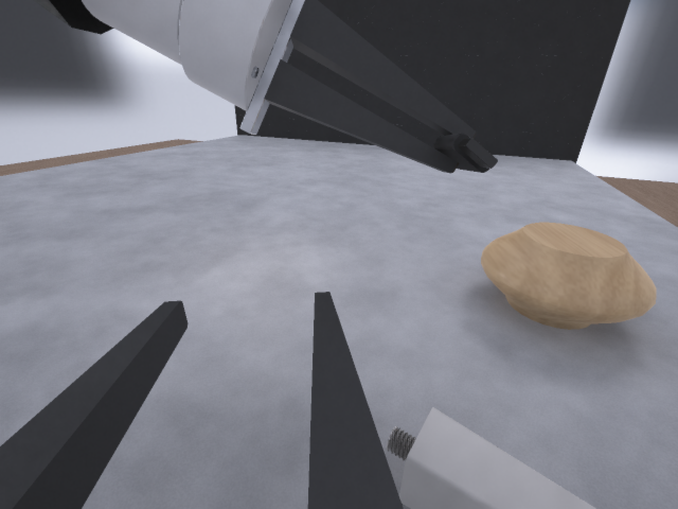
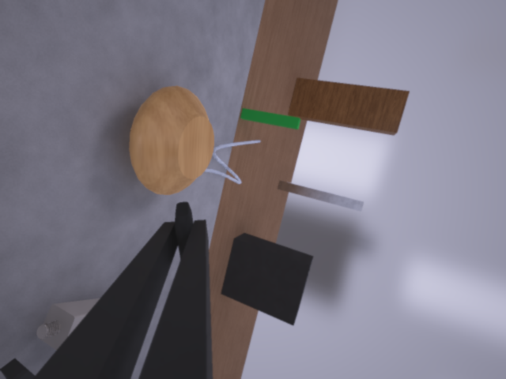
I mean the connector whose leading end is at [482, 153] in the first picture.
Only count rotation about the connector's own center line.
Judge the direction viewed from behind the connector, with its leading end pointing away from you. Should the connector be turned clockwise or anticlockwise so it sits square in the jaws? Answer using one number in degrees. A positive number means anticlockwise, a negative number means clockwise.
-10
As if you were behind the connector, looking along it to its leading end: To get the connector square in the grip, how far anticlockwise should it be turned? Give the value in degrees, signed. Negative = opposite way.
-10
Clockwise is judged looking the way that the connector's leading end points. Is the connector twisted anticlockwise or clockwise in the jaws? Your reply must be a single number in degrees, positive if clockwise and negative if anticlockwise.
-10
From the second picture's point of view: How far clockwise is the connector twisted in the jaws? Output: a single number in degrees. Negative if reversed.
-10
